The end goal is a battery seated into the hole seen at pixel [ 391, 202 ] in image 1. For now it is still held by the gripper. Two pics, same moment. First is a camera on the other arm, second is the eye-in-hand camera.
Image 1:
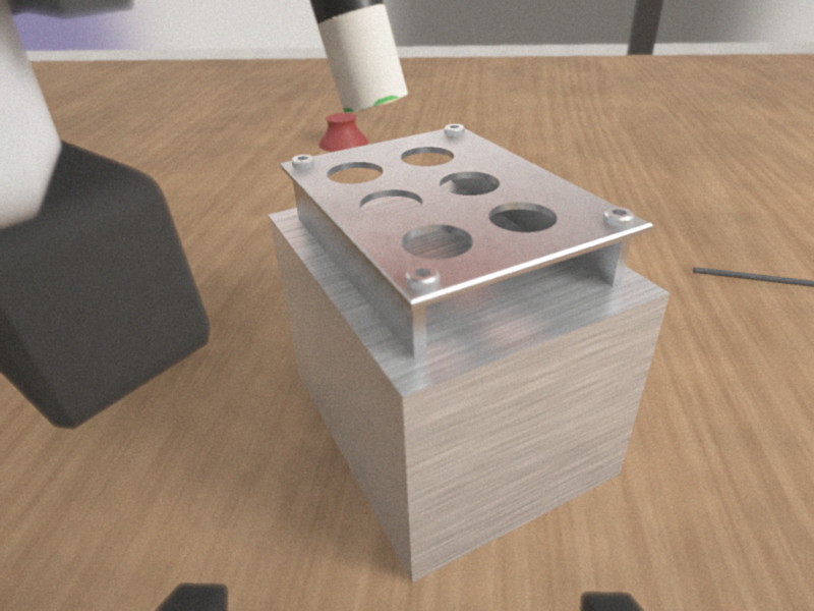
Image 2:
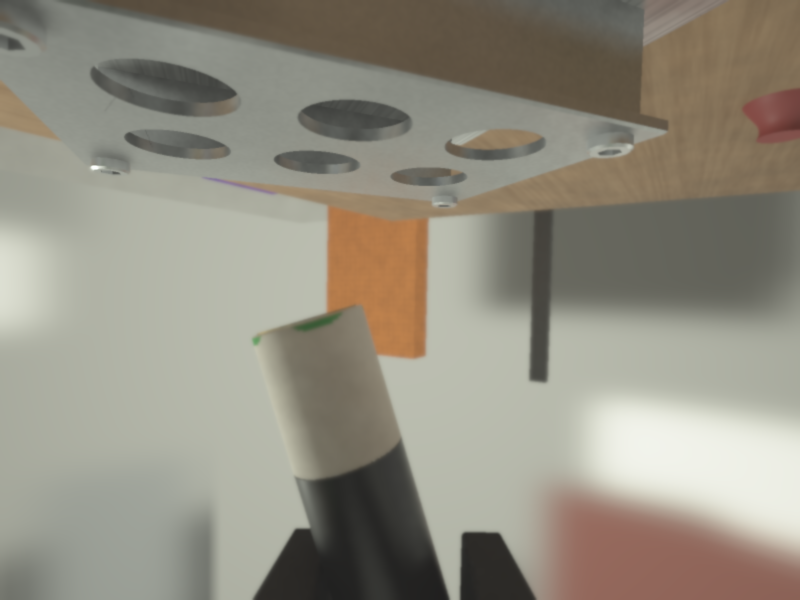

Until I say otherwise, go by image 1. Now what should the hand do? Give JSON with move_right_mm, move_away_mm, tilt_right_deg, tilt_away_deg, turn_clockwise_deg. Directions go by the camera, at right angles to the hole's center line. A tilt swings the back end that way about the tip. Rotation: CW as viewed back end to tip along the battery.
{"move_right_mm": 2.2, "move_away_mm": 9.7, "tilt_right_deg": 13, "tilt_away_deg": -12, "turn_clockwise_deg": 0}
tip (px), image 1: [376, 104]
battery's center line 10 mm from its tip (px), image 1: [362, 55]
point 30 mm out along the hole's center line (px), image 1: [384, 81]
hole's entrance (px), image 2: [355, 123]
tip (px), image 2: [307, 318]
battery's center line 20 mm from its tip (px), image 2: [352, 467]
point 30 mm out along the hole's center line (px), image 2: [352, 331]
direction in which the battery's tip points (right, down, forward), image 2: [-0.28, -0.96, -0.03]
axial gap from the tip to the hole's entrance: 27.6 mm
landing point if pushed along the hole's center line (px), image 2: [309, 97]
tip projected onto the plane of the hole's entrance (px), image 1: [383, 220]
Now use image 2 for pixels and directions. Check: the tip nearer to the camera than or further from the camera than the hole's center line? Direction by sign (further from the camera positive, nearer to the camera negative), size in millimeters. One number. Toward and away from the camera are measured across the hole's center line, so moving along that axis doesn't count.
-7.8
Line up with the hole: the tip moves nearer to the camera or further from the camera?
further
